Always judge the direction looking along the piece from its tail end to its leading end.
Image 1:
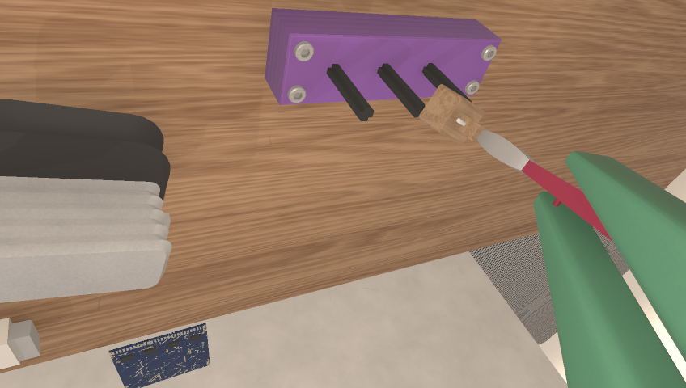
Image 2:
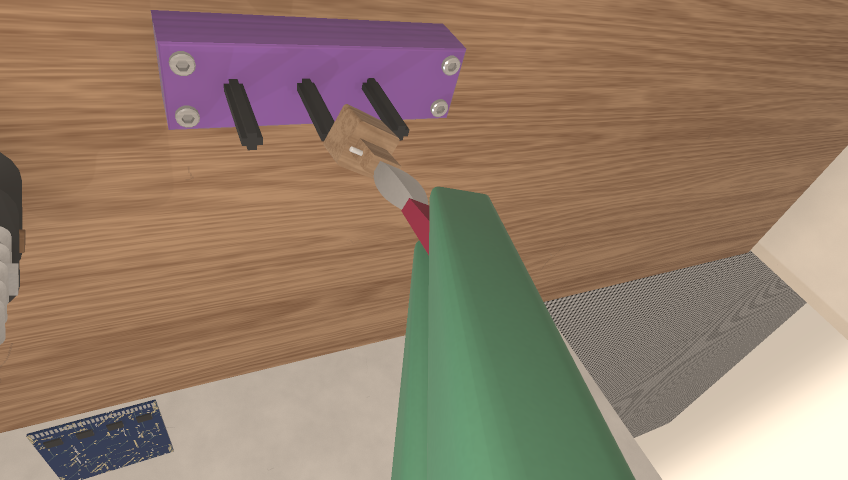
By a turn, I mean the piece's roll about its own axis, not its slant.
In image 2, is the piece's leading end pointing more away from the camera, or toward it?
Away
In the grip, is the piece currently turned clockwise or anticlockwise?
Clockwise
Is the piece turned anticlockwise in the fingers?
No
